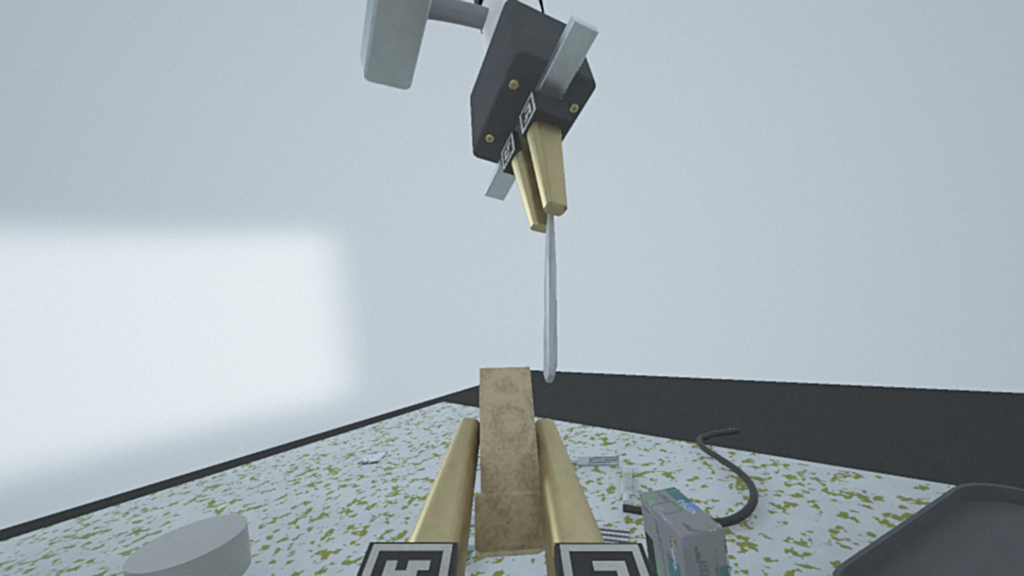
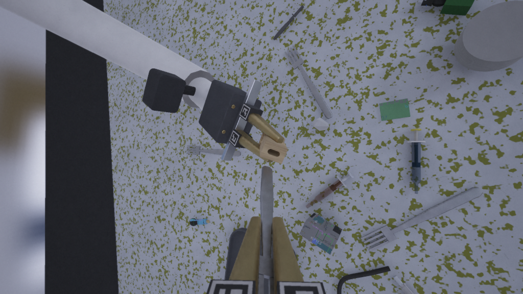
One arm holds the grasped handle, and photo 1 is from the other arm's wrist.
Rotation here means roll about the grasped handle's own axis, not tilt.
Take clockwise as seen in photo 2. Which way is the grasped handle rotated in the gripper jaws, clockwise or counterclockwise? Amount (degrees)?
Clockwise, 18°
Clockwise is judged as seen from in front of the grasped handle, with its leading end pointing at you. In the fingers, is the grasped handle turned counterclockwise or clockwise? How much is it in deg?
Counterclockwise, 18°
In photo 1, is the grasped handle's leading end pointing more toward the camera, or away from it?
Toward
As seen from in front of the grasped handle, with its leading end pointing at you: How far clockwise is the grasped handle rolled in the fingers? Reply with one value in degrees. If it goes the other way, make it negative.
-18
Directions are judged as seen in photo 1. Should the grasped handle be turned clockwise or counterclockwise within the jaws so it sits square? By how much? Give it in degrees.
Clockwise, 18°
